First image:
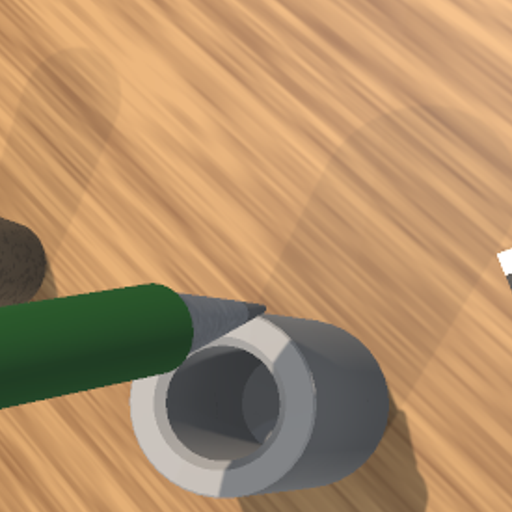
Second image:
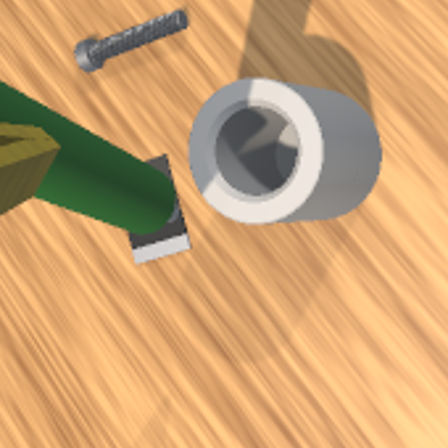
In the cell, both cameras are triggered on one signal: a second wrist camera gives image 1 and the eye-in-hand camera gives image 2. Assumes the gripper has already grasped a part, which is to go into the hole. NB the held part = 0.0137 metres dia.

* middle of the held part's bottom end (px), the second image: (177, 216)
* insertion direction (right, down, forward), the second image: [0.61, 0.06, 0.79]
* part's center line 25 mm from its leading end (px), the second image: (145, 201)
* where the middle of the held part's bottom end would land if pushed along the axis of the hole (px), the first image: (289, 312)
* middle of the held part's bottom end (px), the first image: (262, 308)
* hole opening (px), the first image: (217, 403)
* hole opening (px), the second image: (252, 150)

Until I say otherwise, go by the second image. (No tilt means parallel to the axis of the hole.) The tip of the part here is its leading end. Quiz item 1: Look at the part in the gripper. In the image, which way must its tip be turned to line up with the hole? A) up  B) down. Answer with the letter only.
A

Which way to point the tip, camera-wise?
Toward the camera.

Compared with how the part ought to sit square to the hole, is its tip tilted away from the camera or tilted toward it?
Away from the camera
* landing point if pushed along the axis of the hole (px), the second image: (201, 215)
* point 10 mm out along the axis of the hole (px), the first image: (192, 403)

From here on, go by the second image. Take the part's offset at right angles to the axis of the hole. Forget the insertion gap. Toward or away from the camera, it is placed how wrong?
Too far away from the camera

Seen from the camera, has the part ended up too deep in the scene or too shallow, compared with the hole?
Too deep
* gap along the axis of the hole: 0.011 m

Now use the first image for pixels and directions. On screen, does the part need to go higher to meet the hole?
No

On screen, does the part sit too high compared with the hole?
Yes
